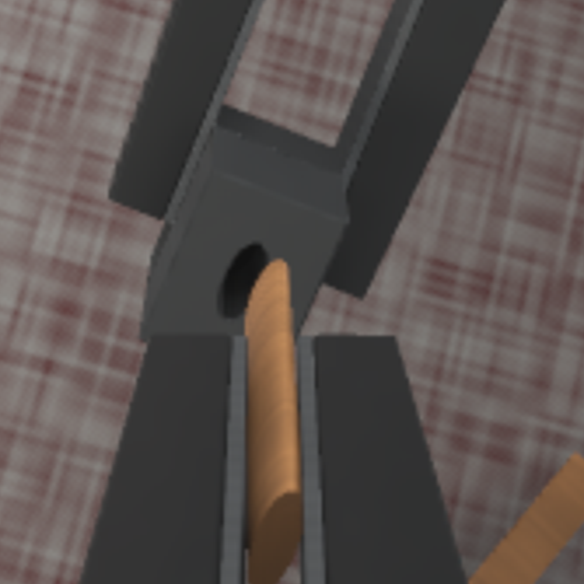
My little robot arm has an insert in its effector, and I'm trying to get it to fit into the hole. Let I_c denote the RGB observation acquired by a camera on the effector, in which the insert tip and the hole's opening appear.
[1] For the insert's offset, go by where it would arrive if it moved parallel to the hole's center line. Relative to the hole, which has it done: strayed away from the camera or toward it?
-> toward

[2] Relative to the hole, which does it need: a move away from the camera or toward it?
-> away

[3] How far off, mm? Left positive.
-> -2.1 mm

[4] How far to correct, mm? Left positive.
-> 2.1 mm

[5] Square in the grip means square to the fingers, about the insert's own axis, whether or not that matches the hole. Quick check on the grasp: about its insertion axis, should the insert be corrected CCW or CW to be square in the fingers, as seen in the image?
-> CCW

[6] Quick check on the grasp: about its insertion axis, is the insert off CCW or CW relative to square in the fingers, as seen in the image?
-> CW

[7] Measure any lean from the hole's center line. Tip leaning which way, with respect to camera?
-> Toward the camera.

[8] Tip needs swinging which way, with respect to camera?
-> Away from the camera.
